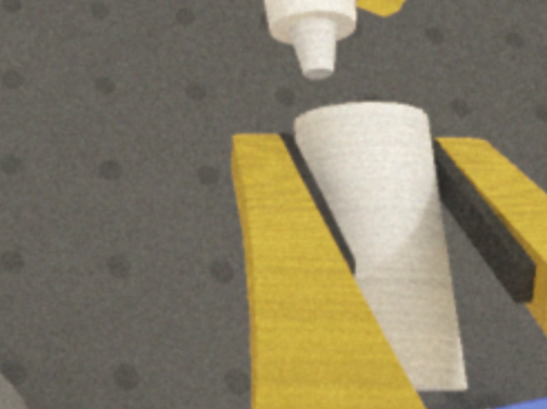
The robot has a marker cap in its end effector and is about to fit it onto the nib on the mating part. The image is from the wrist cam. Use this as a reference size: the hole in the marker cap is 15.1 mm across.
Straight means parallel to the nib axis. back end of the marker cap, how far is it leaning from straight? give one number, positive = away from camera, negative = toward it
+5°
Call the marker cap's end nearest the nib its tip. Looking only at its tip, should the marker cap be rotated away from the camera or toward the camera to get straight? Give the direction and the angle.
Away from the camera, 5°
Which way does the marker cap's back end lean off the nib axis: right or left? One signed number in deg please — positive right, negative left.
-1
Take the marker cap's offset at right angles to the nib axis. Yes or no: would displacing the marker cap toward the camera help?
No
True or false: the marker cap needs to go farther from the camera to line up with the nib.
True
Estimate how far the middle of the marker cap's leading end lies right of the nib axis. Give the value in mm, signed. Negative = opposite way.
4.9
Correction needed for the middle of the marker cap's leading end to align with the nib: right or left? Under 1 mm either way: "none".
left
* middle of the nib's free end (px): [318, 73]
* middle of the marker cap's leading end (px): [359, 119]
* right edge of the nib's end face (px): [333, 72]
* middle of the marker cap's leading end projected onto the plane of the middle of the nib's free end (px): [351, 61]
